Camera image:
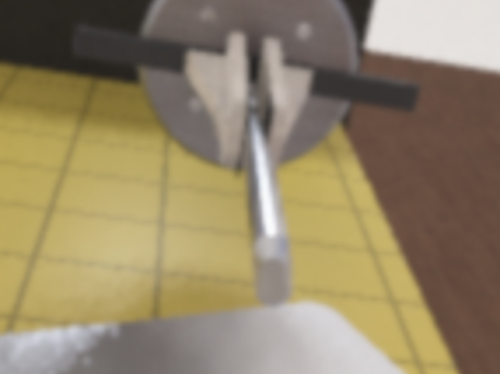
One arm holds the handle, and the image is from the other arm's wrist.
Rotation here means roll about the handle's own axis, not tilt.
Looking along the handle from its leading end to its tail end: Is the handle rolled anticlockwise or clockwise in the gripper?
Anticlockwise

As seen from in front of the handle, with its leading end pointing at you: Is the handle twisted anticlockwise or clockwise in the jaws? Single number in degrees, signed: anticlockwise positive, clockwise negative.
14

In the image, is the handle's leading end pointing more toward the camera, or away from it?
Toward
